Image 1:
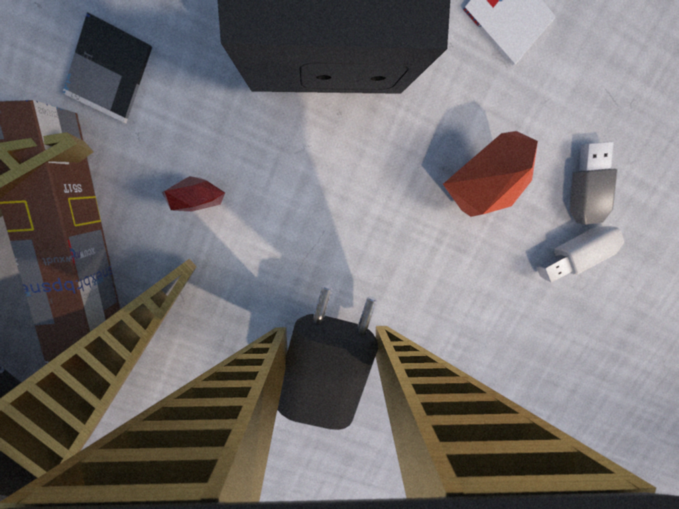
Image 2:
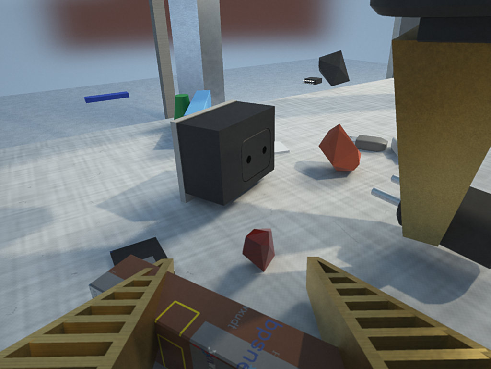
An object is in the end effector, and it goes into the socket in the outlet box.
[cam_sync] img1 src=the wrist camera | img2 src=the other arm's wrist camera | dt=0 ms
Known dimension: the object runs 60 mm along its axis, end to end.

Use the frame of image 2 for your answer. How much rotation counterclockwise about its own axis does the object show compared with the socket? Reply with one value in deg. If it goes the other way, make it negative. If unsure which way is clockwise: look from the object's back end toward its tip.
4
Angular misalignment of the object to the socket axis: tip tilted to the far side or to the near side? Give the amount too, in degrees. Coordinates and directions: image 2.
far side, 12°
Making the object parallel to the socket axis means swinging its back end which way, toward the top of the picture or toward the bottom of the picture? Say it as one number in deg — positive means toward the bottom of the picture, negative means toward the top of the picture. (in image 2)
-10
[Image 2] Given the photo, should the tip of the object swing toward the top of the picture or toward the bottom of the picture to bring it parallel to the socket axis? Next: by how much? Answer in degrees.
down, 10°
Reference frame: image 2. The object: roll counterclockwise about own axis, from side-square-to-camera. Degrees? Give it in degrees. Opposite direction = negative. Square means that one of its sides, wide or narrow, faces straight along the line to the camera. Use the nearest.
32
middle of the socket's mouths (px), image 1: (351,77)
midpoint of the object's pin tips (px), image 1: (350,292)
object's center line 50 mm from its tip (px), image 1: (318,392)
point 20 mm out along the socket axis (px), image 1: (350,138)
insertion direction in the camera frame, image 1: [-0.01, -0.97, -0.23]
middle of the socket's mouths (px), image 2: (256,154)
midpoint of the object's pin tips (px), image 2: (382,184)
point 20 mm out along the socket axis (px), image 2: (284,160)
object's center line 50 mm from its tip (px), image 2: (488,228)
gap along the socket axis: 79.0 mm
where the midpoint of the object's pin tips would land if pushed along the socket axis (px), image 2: (256,156)
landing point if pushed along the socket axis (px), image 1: (350,78)
